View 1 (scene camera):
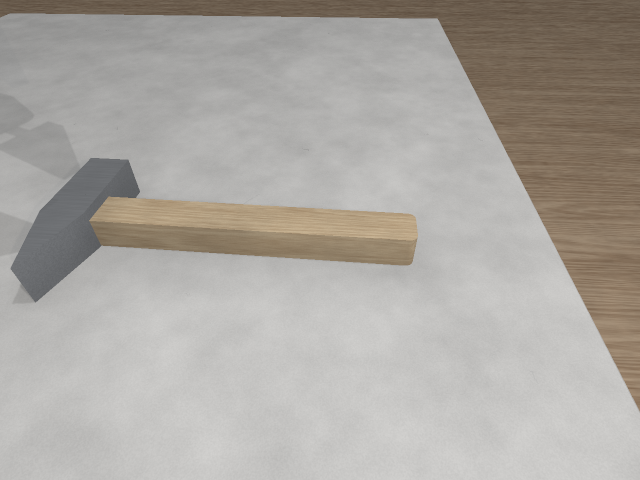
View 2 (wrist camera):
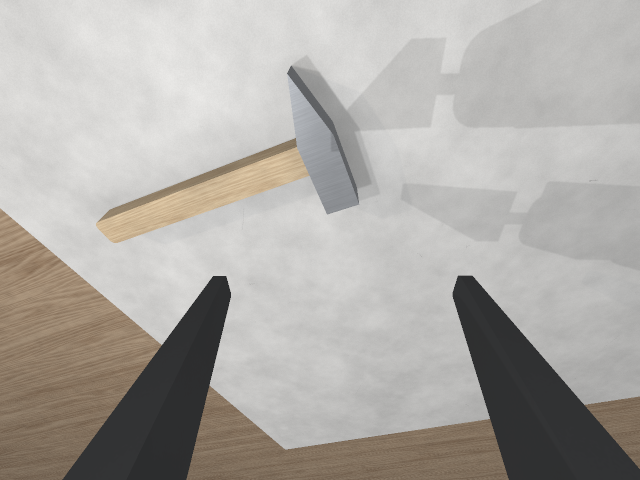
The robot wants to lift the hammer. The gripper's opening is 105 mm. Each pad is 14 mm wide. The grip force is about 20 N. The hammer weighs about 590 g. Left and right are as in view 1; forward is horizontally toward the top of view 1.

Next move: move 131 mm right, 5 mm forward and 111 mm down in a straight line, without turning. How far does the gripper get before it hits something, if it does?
All the way
